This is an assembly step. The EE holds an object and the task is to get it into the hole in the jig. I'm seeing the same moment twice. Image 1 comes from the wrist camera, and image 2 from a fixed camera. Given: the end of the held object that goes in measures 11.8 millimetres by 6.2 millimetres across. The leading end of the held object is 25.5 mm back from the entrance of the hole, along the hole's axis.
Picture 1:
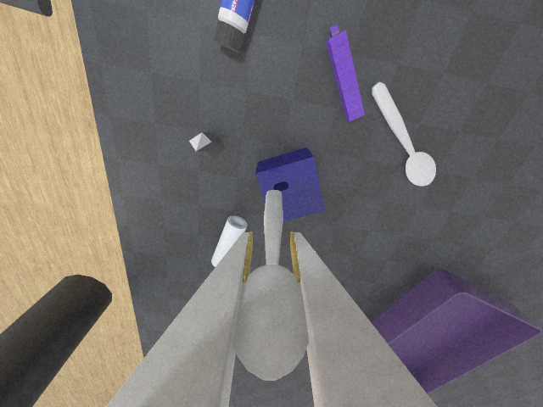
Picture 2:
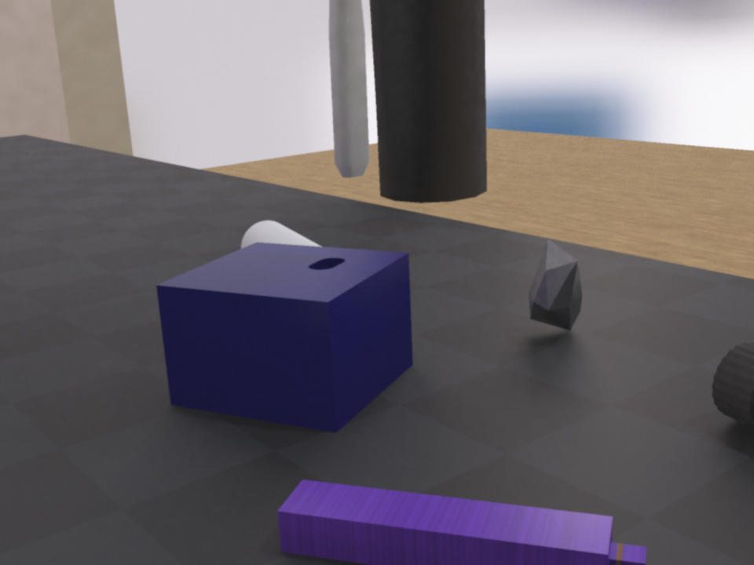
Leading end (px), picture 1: (274, 192)
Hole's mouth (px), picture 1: (281, 186)
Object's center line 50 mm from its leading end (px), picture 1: (273, 228)
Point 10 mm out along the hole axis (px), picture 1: (281, 191)
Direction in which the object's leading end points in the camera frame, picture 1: [0.02, -0.46, 0.89]
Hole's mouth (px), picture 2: (326, 263)
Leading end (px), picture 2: (352, 175)
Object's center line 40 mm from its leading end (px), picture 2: (346, 31)
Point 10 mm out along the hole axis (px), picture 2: (324, 230)
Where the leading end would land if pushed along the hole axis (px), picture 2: (357, 261)
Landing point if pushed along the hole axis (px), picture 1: (273, 180)
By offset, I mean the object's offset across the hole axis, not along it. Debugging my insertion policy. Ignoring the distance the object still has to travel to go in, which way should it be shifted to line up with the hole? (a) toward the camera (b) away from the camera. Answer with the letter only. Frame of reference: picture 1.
b
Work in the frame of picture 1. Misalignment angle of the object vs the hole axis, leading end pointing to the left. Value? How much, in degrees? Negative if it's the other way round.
-1.3
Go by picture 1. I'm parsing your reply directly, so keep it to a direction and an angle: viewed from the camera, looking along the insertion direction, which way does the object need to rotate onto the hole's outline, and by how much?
counterclockwise 16.7°
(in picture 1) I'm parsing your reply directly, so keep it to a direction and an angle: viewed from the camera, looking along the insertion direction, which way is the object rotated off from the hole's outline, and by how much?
clockwise 16.7°
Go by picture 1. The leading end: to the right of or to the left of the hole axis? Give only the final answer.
Left
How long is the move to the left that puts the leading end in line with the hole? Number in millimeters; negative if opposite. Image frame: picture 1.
-6
